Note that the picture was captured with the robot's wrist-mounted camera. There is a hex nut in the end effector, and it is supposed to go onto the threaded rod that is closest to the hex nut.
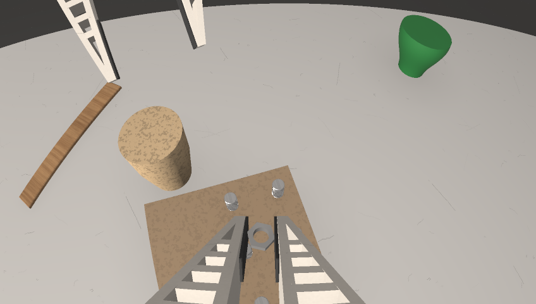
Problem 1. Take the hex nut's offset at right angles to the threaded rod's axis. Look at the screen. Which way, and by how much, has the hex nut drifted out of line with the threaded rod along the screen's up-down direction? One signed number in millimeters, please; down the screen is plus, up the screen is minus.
-2 mm

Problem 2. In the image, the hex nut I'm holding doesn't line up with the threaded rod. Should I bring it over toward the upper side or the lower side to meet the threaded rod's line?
lower

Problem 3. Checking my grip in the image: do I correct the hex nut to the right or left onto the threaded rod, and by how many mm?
Left, 7 mm

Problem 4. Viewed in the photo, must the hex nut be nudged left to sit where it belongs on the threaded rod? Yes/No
Yes
